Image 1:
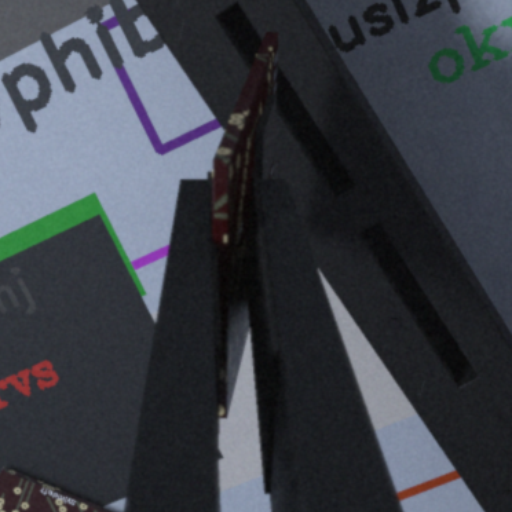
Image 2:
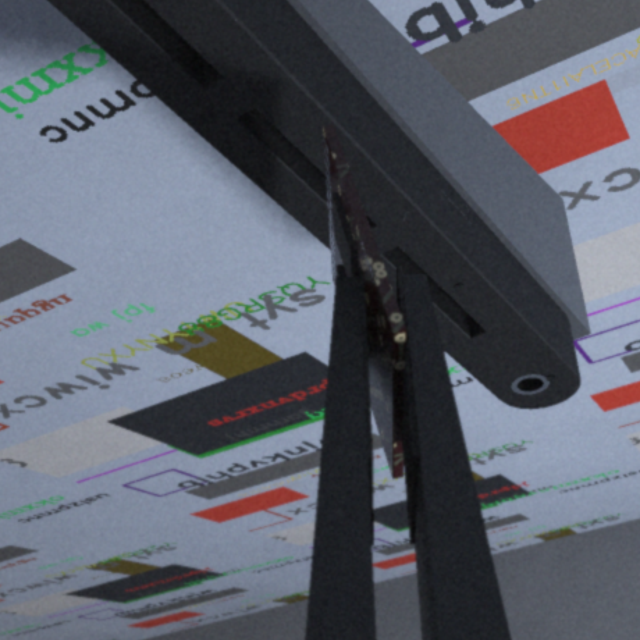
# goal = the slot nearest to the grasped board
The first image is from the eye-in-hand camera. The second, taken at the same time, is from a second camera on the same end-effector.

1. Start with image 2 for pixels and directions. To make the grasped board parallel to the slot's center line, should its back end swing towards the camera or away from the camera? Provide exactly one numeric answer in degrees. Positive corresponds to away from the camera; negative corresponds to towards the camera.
7
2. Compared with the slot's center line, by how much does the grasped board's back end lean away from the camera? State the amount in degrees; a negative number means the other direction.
-7
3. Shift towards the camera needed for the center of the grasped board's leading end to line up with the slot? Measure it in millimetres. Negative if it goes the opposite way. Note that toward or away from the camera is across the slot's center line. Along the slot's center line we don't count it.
-3
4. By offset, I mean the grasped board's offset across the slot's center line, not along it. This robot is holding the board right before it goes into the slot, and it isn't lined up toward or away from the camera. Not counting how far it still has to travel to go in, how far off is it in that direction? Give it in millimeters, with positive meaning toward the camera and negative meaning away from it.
+3 mm
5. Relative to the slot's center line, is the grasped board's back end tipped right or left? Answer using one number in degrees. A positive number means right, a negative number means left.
11
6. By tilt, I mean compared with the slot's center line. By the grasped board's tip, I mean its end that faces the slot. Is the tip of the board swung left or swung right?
It's swung left.
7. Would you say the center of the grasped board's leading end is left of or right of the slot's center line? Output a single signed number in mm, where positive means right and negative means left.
3
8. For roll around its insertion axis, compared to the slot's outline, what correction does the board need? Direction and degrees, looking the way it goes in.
Counterclockwise 34°
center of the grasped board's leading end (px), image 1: x=269, y=140
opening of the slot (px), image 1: x=288, y=104
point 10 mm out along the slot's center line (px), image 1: x=295, y=123
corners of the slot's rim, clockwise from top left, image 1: x=216, y=16, x=237, y=2, x=355, y=186, x=335, y=198
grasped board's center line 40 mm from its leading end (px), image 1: x=221, y=295
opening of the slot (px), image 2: x=311, y=176
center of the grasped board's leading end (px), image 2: x=332, y=207
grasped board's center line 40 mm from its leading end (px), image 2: x=397, y=407
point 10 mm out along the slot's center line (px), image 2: x=311, y=222
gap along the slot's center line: 9 mm
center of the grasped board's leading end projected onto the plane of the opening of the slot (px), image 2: x=331, y=163
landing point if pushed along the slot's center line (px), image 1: x=264, y=122
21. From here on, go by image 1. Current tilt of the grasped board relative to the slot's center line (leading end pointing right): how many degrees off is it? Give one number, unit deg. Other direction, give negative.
13
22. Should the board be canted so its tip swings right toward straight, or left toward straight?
Left
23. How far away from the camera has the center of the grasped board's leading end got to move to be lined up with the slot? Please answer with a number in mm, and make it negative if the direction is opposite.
-1
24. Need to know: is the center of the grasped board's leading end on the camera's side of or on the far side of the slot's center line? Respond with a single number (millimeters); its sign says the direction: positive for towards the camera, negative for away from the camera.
-1
